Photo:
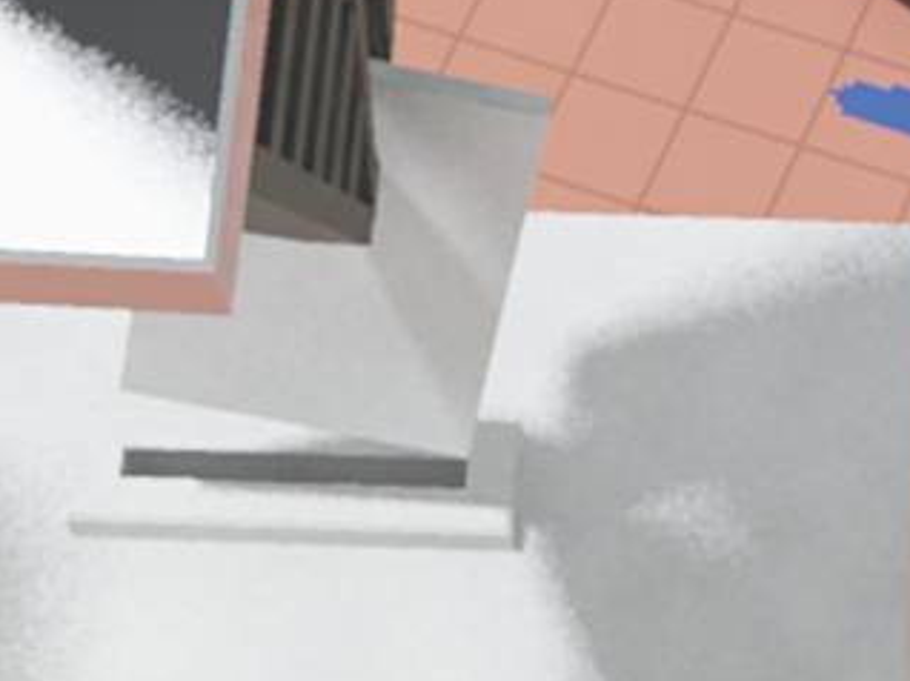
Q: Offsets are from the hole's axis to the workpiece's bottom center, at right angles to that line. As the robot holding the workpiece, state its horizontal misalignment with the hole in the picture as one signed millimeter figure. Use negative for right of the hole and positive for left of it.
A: -0.9 mm
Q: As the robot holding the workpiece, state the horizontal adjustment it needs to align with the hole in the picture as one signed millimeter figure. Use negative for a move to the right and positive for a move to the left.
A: +0.9 mm
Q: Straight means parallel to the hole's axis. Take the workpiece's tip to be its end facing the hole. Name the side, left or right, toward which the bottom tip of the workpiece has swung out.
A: left
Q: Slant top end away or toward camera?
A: toward
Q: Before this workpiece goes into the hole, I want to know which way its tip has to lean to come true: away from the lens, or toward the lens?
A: Away from the lens
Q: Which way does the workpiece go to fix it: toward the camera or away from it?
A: Away from the camera, 1.1 mm.
